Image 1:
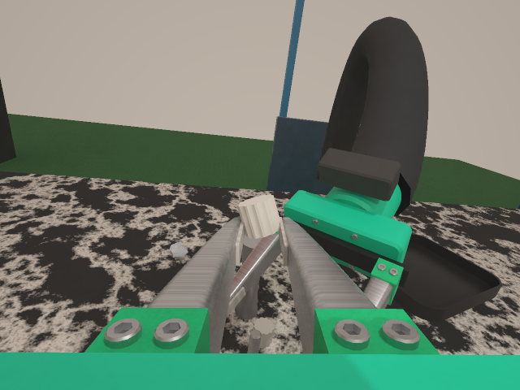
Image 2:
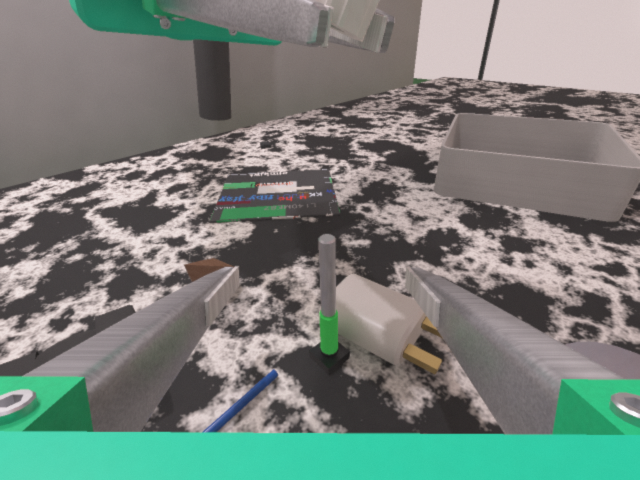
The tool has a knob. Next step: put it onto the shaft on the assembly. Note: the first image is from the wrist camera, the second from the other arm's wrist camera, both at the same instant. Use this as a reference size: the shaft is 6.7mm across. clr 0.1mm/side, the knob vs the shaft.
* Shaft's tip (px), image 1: [255, 333]
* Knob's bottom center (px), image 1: [263, 231]
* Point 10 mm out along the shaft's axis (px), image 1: [257, 320]
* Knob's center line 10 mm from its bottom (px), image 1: [258, 212]
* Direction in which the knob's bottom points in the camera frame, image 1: [0.27, 0.95, 0.17]
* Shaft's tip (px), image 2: [326, 237]
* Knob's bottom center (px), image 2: [333, 26]
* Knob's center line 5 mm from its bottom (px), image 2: [340, 6]
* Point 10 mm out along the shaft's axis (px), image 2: [326, 215]
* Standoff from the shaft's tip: 69.4 mm
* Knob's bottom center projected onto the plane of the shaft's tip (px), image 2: [334, 233]
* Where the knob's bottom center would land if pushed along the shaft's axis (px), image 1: [248, 333]
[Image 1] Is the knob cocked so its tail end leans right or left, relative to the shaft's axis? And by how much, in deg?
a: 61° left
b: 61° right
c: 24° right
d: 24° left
d
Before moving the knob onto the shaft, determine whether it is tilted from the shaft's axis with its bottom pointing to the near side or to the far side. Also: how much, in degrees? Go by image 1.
9° to the near side
